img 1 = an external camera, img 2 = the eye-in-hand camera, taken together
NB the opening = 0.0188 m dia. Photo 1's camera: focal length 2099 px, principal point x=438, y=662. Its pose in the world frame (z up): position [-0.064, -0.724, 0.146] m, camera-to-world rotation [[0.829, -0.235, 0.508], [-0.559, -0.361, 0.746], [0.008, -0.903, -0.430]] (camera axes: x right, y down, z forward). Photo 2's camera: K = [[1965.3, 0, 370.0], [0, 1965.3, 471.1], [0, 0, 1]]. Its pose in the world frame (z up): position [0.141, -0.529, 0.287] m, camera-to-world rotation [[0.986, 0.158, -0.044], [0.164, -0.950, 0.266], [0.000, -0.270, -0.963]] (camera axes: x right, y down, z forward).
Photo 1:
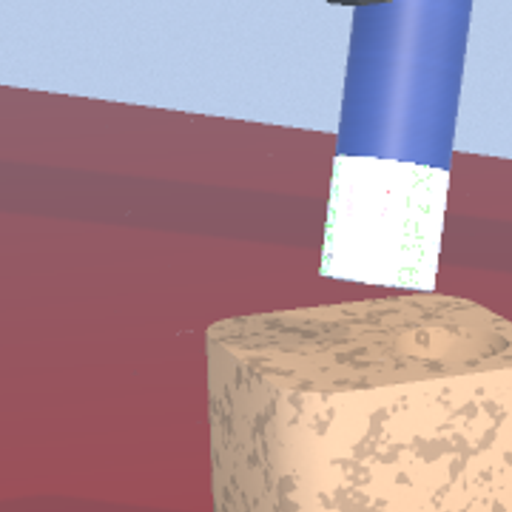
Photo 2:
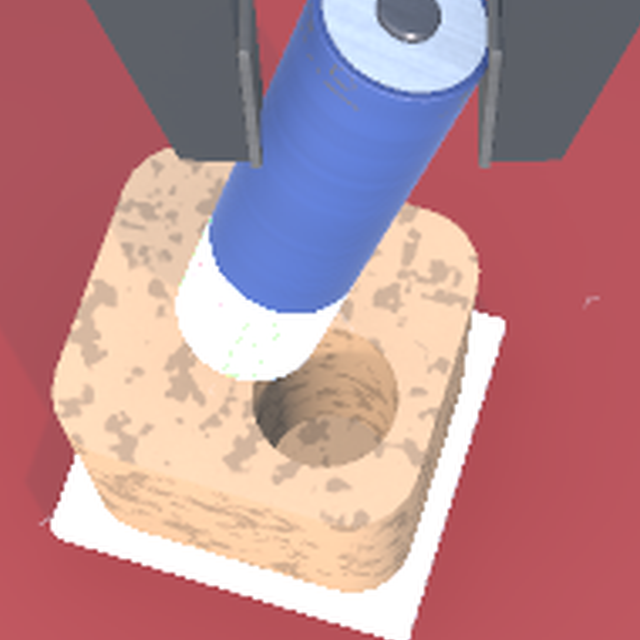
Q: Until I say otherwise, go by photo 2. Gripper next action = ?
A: Swing the grasped battery's tail end 17 degrees left and 4 degrees towards the camera, pivoting on its tip. Shift the grasped battery 8 mm right and 9 mm towards the camera. Then guide it straight in.
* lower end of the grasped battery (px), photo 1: x=376, y=284
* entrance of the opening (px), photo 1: x=450, y=343
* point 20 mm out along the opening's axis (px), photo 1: x=452, y=220
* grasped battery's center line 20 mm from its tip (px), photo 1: x=393, y=157
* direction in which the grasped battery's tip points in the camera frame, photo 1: [-0.14, 0.98, 0.16]
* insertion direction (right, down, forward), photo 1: [-0.01, 0.90, 0.43]
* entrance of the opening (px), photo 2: x=325, y=396
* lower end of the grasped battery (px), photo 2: x=248, y=314
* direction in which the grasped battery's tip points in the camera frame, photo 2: [-0.29, 0.36, 0.89]
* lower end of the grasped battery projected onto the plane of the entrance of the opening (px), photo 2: x=253, y=341
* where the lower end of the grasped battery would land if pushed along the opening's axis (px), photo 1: x=376, y=344
